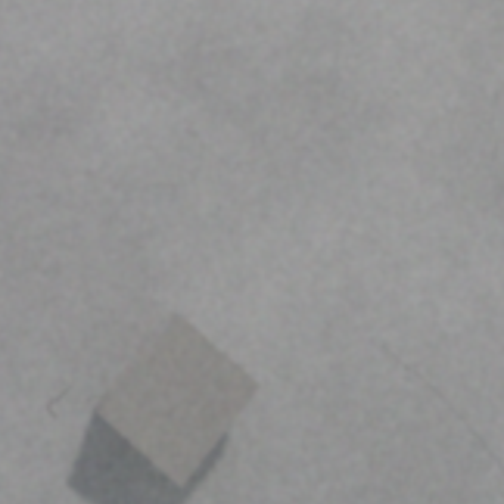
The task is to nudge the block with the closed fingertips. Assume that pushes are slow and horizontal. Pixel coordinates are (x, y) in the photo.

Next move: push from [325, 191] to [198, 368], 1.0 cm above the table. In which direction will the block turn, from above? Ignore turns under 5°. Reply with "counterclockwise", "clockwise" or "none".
none
